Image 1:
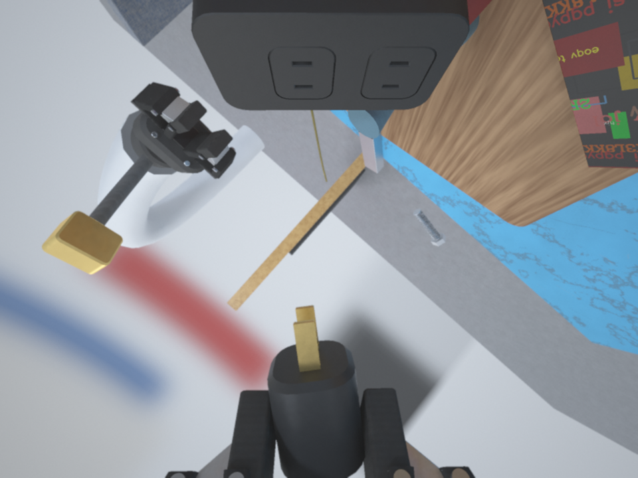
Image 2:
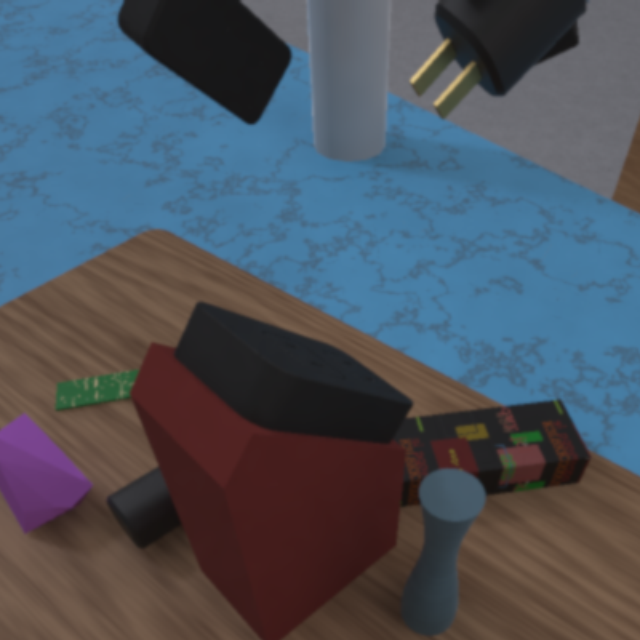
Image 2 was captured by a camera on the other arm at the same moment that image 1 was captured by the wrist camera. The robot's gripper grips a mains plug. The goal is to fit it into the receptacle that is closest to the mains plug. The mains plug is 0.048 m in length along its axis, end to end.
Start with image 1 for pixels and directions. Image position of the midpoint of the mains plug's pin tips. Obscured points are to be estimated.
[304, 313]
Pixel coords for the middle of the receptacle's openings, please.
[303, 76]
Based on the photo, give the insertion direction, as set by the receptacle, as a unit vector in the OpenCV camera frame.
[-0.01, -0.99, 0.14]
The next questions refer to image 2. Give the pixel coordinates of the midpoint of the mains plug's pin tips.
[425, 101]
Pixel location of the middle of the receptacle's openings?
[304, 354]
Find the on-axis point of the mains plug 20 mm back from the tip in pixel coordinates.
[477, 44]
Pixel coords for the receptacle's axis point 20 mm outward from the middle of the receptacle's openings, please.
[332, 302]
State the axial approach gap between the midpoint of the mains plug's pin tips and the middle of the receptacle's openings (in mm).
85.3
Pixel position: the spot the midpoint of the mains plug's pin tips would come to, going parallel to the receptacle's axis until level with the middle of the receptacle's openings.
[297, 349]
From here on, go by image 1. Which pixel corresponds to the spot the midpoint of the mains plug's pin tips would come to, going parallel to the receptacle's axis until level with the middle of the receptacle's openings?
[302, 68]
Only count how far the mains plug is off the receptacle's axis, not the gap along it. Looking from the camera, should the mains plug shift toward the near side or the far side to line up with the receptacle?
Far side
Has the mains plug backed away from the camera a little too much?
No
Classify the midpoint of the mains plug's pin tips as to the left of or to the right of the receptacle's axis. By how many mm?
0.0 mm
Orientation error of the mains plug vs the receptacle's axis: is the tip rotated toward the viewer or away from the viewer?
toward
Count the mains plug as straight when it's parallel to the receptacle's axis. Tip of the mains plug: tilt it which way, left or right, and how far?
7° to the right
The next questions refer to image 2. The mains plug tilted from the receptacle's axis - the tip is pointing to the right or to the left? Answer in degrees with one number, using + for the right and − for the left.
-16
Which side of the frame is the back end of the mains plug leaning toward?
Right
